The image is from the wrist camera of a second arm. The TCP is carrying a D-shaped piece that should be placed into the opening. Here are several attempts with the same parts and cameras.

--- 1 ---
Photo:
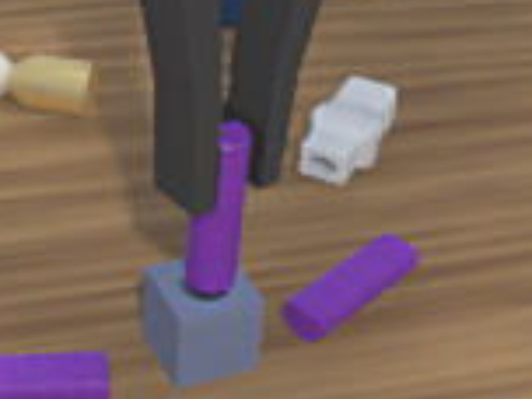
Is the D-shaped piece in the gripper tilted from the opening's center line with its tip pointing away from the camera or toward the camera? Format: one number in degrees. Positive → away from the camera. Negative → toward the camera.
0
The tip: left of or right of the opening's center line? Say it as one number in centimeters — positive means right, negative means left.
0.1
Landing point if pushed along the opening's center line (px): [210, 280]

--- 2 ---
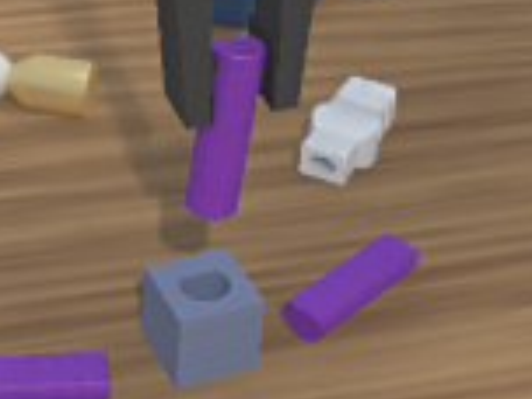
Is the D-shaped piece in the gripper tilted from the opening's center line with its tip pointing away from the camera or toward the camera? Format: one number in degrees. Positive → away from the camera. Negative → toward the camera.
-2
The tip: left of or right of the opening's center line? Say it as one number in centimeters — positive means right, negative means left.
0.0
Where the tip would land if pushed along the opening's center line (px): [204, 284]

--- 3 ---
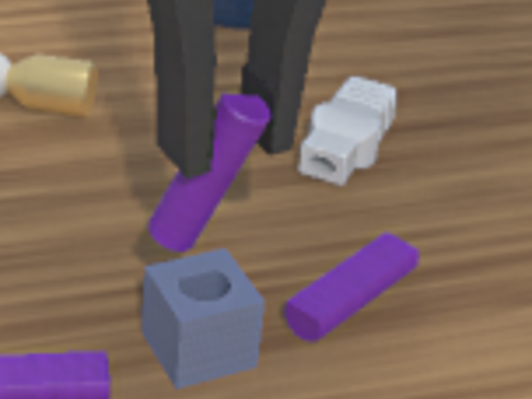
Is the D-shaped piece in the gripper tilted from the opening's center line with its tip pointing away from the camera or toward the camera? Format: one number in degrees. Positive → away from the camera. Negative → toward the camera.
2
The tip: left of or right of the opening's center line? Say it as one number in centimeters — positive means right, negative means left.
-0.8
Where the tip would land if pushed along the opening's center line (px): [168, 262]

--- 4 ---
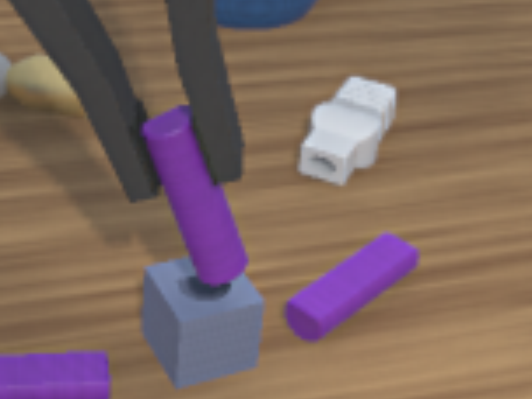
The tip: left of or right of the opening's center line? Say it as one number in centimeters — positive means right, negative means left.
0.4
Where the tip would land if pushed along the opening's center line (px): [219, 308]

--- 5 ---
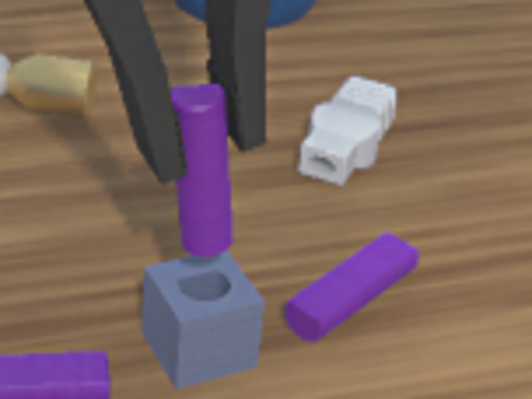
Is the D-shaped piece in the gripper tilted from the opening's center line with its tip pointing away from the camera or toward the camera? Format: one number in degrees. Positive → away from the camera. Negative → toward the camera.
3
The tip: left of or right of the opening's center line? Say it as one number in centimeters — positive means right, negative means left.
0.0
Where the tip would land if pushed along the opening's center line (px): [203, 283]

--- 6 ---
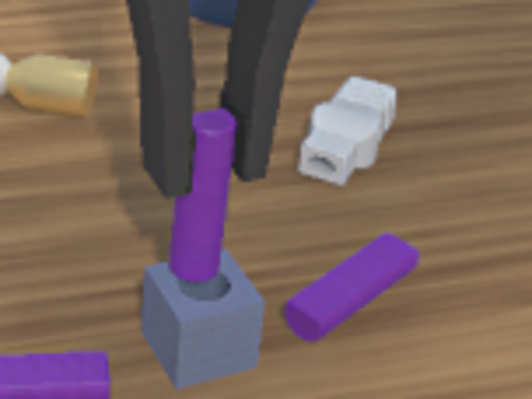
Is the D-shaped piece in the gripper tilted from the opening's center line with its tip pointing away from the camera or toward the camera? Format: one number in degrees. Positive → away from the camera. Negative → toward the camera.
-2
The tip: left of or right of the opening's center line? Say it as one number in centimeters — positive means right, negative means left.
-0.2
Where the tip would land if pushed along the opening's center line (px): [193, 269]

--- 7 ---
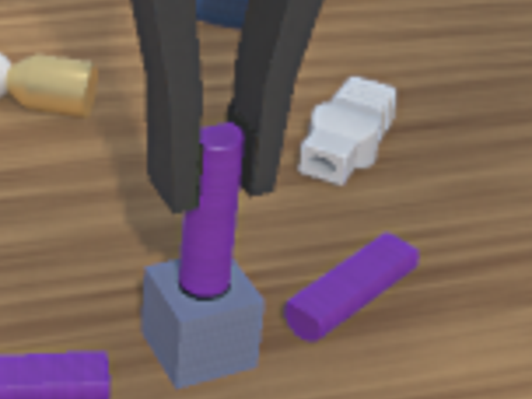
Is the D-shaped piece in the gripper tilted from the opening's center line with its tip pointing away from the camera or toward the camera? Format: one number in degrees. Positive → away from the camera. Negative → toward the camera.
0
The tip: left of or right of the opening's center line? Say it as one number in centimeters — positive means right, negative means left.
0.0
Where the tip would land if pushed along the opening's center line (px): [204, 283]

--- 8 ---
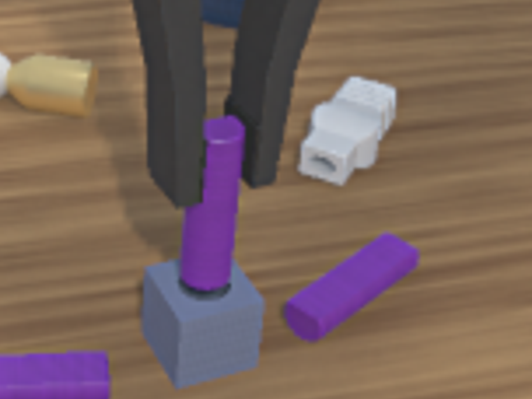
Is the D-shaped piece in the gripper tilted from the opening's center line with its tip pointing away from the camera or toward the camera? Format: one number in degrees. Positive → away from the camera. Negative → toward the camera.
0
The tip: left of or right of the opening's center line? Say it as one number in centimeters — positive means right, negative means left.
0.0
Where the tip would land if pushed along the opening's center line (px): [204, 283]
